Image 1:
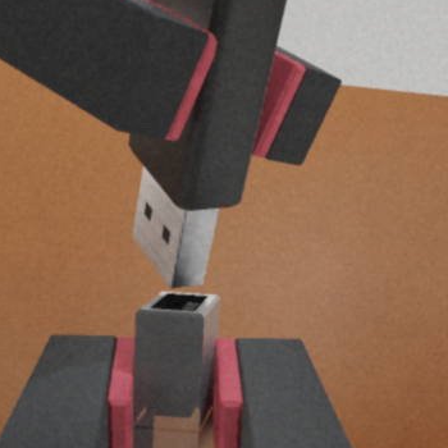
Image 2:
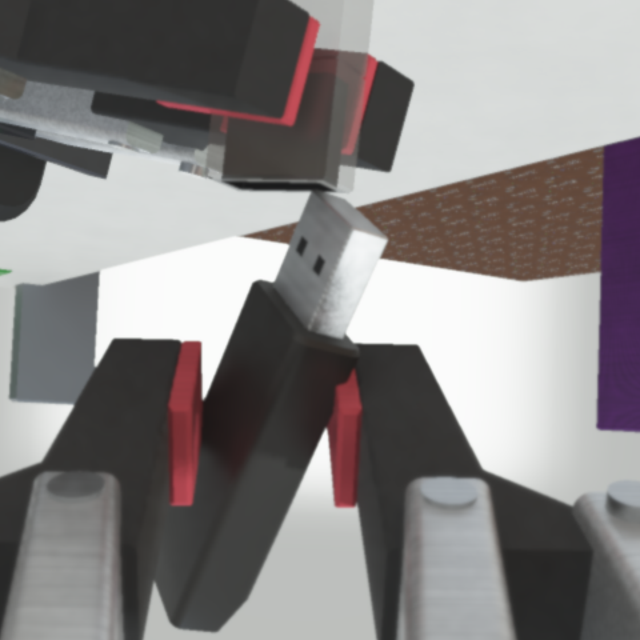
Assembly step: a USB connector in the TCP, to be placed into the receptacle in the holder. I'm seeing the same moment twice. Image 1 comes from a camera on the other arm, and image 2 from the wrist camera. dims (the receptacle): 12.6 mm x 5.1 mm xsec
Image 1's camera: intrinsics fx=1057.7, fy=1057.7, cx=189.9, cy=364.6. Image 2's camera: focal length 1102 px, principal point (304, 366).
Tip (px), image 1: (166, 260)
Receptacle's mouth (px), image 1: (180, 301)
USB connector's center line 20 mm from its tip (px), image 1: (194, 112)
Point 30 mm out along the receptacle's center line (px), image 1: (192, 29)
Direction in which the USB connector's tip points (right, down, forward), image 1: [-0.17, 0.77, 0.61]
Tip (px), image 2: (349, 212)
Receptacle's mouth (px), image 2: (278, 186)
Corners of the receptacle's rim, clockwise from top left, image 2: (218, 180), (319, 182), (338, 192), (241, 190)
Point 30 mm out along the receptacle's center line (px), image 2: (249, 451)
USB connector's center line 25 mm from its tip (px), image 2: (262, 414)
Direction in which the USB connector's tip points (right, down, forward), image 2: [0.38, -0.86, -0.33]
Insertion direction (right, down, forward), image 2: [0.11, -0.99, 0.02]
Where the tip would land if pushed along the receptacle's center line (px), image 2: (352, 180)
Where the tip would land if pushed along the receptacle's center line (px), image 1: (165, 287)
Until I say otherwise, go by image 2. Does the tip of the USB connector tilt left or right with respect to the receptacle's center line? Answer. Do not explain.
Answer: Right
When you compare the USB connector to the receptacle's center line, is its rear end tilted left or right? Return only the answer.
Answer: Left
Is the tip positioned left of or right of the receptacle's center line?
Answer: Right
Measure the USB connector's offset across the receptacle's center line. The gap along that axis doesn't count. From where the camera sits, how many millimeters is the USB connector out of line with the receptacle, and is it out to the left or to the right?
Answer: 7.9 mm, to the right
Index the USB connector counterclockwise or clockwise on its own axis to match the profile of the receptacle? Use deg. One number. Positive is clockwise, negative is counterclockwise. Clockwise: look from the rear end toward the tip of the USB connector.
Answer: 37
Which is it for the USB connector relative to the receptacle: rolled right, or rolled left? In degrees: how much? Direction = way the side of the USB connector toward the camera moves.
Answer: 37° left
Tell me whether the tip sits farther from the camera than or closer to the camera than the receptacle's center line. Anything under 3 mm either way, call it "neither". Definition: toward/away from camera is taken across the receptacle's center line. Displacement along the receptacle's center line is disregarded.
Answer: Closer
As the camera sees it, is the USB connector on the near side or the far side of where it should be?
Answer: the near side
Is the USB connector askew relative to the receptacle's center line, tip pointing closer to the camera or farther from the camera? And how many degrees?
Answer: 22° closer
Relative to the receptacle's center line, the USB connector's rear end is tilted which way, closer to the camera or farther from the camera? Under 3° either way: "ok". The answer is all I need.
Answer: Farther
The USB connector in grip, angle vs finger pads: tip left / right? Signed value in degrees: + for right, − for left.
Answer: 21
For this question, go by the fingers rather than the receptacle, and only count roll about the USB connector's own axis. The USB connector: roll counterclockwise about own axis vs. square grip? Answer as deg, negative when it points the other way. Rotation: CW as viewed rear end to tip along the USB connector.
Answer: -20
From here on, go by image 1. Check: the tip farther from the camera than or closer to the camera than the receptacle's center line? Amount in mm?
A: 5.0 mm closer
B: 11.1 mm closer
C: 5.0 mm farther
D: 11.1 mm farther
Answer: D
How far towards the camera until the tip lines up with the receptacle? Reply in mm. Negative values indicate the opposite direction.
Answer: 11.1
